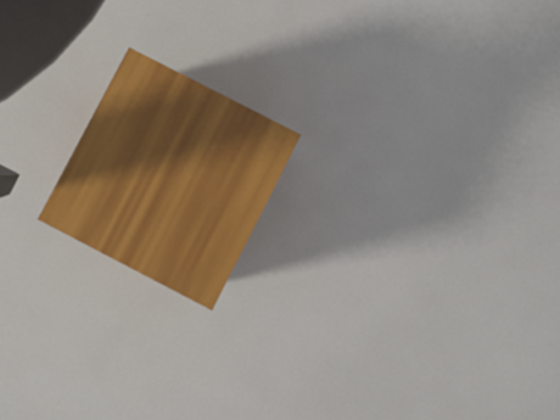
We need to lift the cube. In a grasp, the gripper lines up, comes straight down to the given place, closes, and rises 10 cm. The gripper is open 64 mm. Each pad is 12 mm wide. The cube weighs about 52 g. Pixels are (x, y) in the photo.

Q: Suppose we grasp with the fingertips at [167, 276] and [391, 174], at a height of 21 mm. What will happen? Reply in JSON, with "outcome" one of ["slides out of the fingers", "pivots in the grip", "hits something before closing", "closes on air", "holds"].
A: {"outcome": "hits something before closing"}
